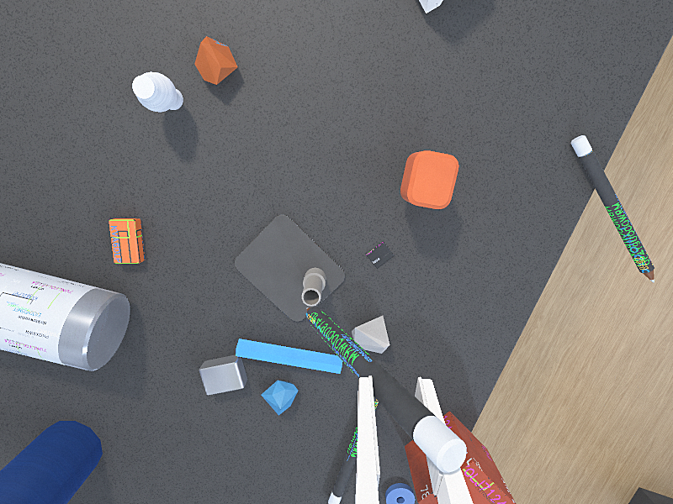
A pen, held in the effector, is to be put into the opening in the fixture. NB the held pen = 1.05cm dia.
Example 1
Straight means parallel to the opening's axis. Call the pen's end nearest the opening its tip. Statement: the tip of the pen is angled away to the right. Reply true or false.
false

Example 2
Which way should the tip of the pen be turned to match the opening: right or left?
Right

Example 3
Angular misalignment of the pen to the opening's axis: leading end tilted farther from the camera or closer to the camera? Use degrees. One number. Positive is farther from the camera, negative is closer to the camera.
6.6

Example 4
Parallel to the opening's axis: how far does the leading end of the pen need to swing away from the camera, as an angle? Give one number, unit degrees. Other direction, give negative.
-6.6

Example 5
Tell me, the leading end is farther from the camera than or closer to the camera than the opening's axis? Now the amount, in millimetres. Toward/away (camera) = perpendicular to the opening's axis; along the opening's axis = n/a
6.8 mm closer

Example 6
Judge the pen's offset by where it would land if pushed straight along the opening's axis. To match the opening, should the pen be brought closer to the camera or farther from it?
Farther
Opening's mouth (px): (311, 297)
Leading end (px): (307, 308)
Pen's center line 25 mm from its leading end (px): (320, 322)
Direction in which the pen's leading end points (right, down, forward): [-0.37, -0.17, 0.92]
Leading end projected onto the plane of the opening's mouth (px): (311, 288)
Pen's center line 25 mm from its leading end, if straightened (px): (303, 324)
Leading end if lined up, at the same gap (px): (306, 319)
